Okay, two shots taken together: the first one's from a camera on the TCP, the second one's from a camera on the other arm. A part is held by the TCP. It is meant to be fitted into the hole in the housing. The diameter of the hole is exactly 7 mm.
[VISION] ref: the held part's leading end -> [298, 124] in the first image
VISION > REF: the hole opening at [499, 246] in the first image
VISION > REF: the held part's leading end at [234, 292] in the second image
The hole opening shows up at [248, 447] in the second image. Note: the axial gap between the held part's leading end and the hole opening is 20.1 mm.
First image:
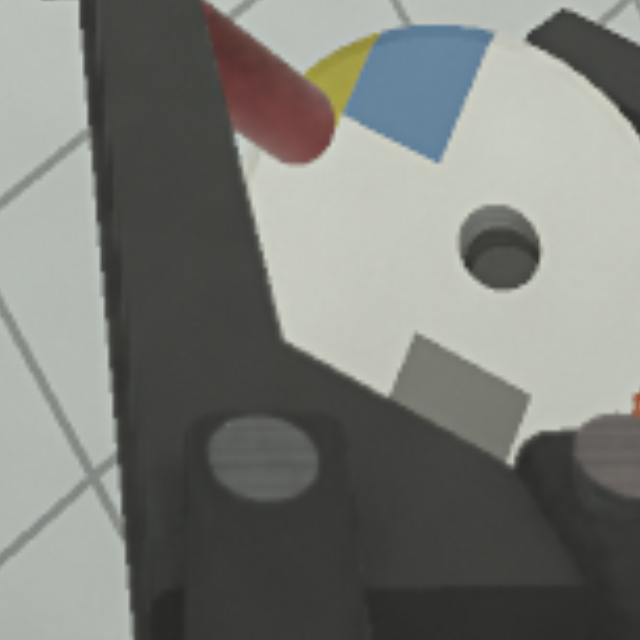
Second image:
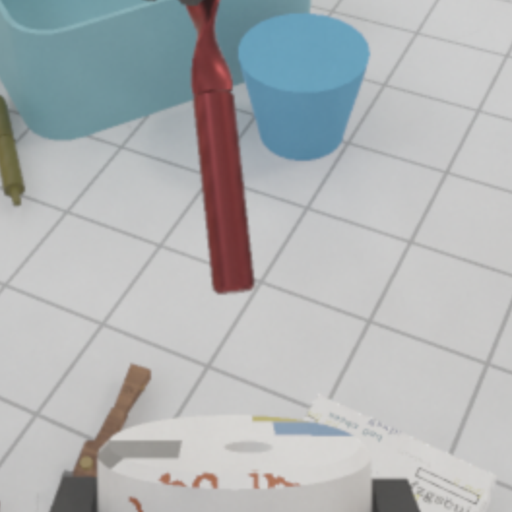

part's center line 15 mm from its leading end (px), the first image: [238, 80]
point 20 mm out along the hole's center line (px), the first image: [487, 195]
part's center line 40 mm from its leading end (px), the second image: [207, 45]
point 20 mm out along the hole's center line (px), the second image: [248, 303]
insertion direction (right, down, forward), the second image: [0.00, 1.00, -0.02]
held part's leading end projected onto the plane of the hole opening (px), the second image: [234, 423]
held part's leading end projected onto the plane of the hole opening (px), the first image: [323, 179]
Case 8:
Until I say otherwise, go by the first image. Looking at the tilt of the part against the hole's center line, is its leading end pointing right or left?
right
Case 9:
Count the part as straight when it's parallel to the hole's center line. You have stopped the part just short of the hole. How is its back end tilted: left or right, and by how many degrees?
Left, 12°
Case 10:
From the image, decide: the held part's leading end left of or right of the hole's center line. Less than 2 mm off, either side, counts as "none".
left
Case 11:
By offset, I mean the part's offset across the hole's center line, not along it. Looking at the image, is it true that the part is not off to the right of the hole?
Yes
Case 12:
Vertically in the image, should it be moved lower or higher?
Lower
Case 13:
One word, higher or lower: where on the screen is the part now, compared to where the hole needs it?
higher
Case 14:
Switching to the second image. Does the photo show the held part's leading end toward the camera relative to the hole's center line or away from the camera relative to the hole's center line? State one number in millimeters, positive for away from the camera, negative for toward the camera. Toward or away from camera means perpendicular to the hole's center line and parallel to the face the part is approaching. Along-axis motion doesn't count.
16
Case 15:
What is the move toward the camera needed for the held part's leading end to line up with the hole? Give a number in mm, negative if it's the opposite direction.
16
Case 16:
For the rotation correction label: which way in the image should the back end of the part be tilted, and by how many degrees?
Right, 6°
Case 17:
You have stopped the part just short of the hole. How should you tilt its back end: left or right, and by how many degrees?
Right, 6°
